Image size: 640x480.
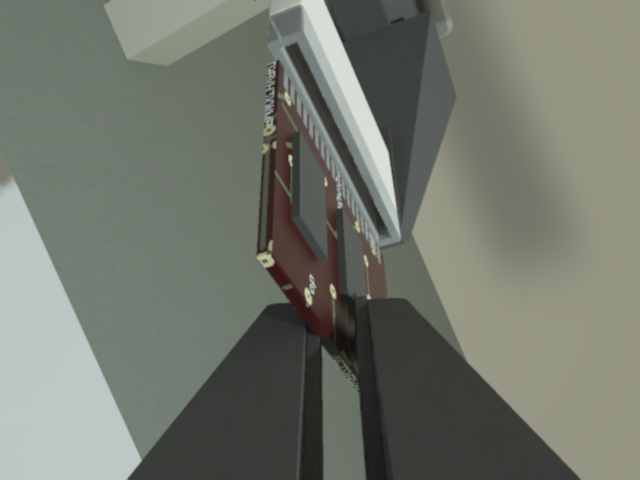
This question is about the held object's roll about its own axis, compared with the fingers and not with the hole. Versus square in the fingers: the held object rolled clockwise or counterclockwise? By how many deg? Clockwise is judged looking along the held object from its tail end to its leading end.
20° counterclockwise
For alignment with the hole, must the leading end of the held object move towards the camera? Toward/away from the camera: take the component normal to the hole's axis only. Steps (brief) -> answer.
Leading end at (333, 172), hole at (343, 156)
Gap along the axis ≈ 5.7 mm
Pushed straight in, it lands at (332, 147)
Its miss has a component of 9.5 px towards the camera
Scale that way ≈ 5.02 px/mm
Offset = 9.5 / 5.02 = 1.9 mm
So: no
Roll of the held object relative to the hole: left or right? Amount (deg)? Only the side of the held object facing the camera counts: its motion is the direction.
1° left
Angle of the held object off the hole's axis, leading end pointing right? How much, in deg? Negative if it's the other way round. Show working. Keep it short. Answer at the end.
Leading end at (333, 172)
30 mm back along its center line: (342, 345)
If it were straight, that would be at (344, 346)
The difference has a component of 2.1 px left
At about 8.59 px/mm, that's 2.1 / 8.59 = 0.2 mm
Its tail end leans asin(0.2 / 30) = 0° that way
So: 0
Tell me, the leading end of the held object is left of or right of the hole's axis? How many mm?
1.7 mm left
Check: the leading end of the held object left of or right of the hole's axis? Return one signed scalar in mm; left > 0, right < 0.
1.7
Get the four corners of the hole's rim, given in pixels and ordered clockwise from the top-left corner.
(281, 48), (297, 43), (391, 237), (378, 241)
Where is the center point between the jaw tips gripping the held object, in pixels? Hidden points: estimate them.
(337, 319)
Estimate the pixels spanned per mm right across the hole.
6.5
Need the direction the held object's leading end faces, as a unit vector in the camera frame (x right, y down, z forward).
[-0.03, -0.74, 0.67]
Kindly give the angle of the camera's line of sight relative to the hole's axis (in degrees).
41
